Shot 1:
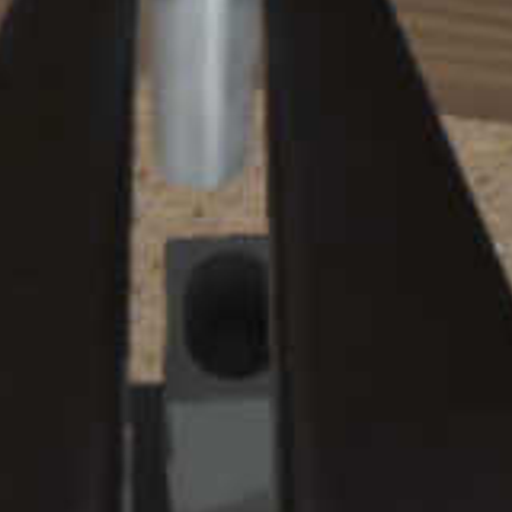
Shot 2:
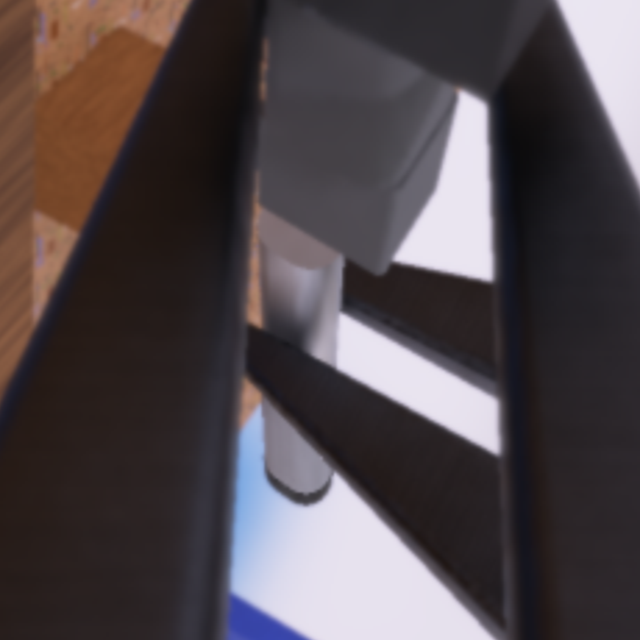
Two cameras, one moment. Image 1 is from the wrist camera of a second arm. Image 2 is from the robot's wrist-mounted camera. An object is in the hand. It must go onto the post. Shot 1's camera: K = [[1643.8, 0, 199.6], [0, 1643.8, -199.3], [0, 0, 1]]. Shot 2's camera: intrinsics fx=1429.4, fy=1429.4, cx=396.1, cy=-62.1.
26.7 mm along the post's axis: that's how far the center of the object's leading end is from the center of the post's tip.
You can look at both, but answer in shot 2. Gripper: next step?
Swing the object's tail end 2 degrees away from the viewer, pivoting on its leading end. Twist it 3 degrees clockwise, as seen from its tail end. Move the object 6.1 mm to the left and 7.2 mm away from the viewer. Then slide it straight on.

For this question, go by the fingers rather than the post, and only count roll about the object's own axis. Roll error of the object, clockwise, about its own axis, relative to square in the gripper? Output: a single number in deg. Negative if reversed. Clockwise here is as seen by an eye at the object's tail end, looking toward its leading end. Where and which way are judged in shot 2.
+30
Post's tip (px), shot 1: (200, 125)
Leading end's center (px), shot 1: (232, 313)
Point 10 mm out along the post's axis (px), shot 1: (200, 170)
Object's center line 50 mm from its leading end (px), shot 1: (236, 467)
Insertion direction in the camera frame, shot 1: [0.00, -0.61, -0.79]
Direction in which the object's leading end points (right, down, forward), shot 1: [-0.02, -0.64, -0.77]
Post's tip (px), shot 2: (300, 231)
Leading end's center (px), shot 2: (347, 194)
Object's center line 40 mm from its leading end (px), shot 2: (368, 32)
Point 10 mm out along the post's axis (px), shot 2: (300, 199)
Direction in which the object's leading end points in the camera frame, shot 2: [-0.08, 0.56, 0.82]
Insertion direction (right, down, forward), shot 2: [-0.06, 0.59, 0.80]
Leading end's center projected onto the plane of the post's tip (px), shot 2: (342, 279)
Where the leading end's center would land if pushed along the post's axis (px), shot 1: (237, 211)

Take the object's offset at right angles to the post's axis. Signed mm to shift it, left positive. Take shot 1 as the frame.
3.7 mm
